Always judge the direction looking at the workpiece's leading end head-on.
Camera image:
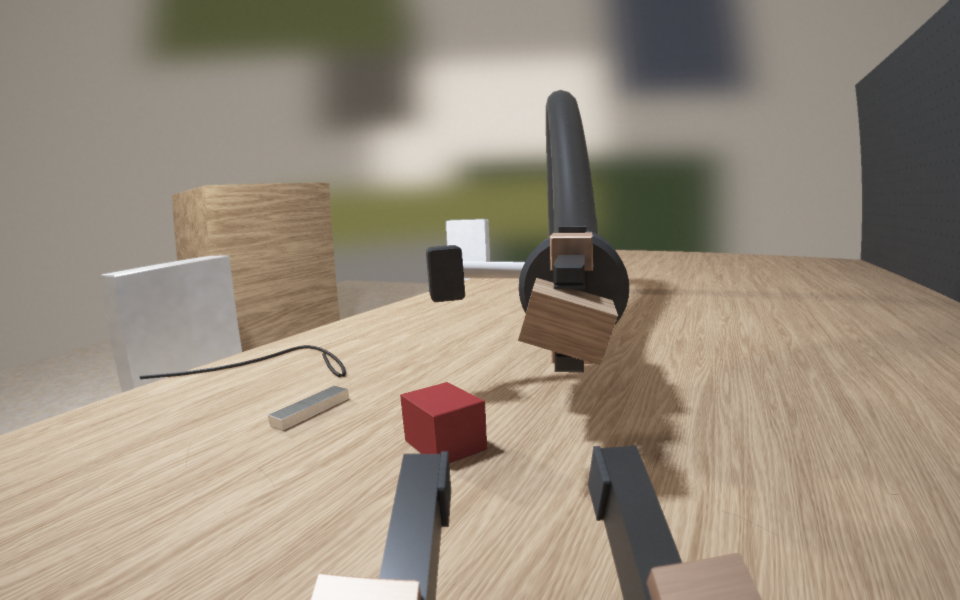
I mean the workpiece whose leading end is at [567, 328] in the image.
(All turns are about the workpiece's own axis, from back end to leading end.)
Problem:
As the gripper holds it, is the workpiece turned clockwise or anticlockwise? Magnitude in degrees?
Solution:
17° clockwise
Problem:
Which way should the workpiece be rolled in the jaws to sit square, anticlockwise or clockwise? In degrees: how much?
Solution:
17° anticlockwise
